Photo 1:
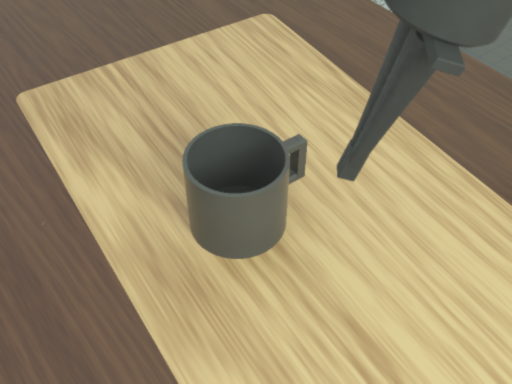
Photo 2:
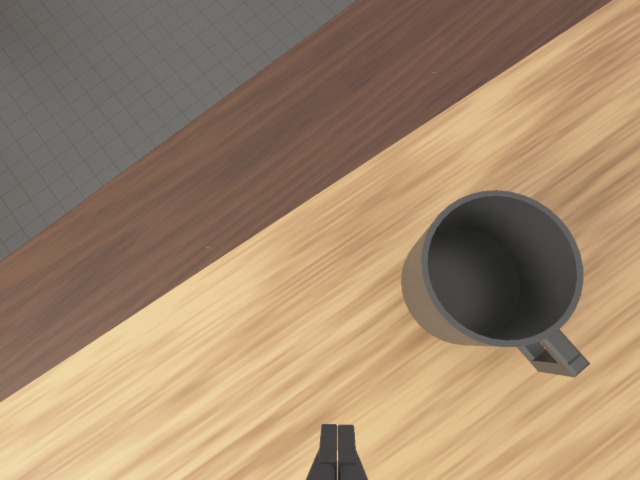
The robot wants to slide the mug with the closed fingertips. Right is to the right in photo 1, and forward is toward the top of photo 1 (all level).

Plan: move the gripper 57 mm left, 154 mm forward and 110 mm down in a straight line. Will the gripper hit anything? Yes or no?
Yes
